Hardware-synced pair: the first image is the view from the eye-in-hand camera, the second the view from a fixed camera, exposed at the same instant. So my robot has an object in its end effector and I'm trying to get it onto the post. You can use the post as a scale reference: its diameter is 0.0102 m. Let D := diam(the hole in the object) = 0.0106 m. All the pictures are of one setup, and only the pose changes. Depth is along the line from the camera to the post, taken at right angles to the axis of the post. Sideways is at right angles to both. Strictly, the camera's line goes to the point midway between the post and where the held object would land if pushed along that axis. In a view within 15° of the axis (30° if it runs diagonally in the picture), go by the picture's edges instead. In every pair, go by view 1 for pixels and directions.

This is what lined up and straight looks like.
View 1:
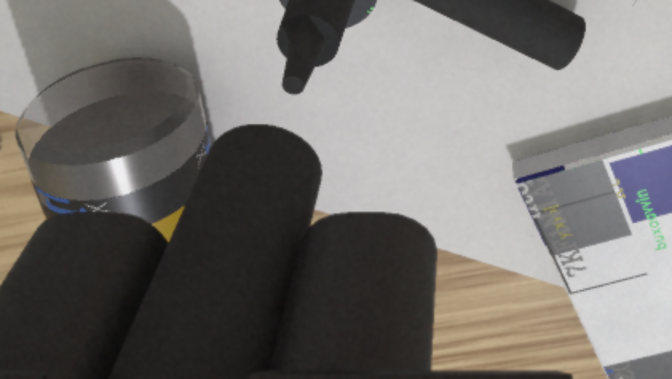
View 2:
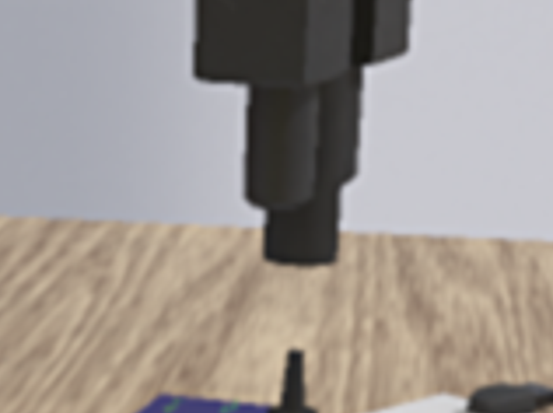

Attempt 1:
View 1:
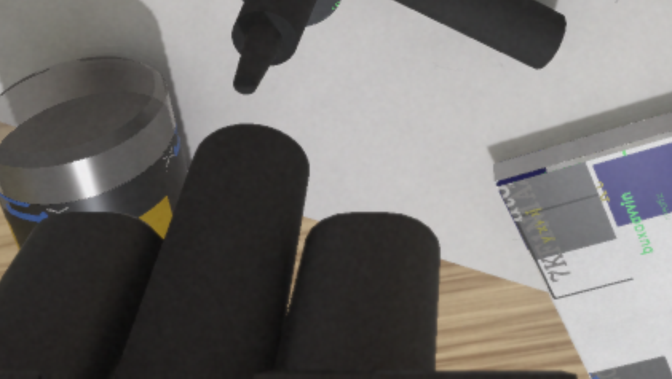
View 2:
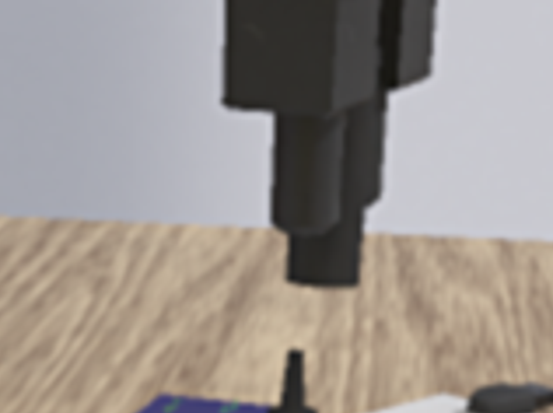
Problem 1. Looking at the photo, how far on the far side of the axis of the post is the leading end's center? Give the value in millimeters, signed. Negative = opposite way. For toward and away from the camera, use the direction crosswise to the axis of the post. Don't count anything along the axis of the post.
+1.5

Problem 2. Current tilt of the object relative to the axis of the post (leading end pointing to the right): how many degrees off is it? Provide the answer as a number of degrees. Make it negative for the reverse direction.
-3.7
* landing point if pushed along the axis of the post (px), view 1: [274, 105]

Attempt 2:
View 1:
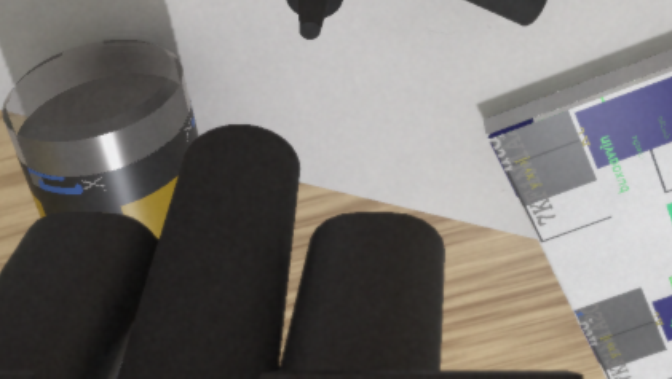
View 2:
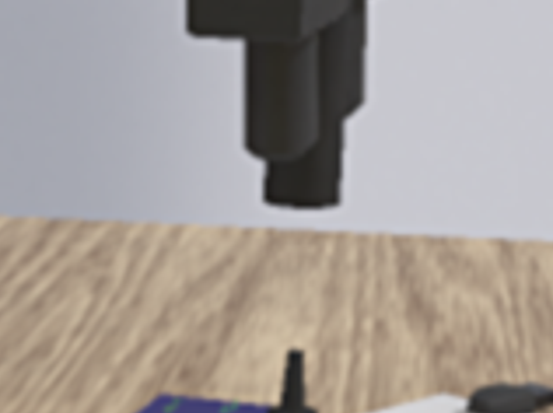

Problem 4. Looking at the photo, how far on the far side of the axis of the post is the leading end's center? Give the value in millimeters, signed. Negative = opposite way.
+3.1

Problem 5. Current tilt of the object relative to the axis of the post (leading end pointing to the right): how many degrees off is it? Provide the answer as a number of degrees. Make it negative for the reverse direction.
-0.3
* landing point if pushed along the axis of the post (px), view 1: [268, 42]

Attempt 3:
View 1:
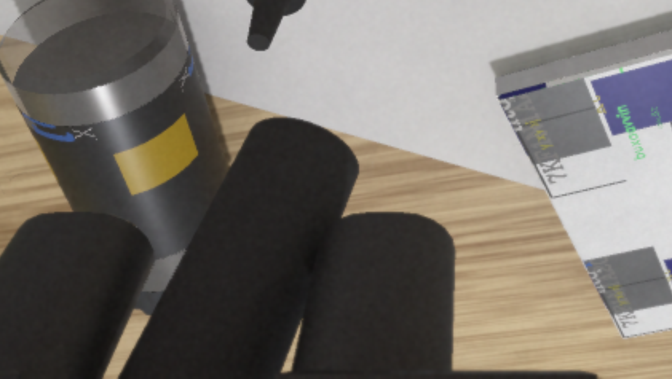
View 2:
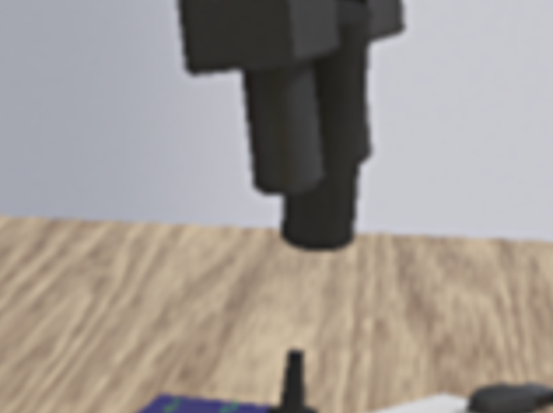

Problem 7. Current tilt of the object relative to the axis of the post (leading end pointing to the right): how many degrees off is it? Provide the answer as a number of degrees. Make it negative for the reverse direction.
+10.5
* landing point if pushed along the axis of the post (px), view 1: [328, 43]
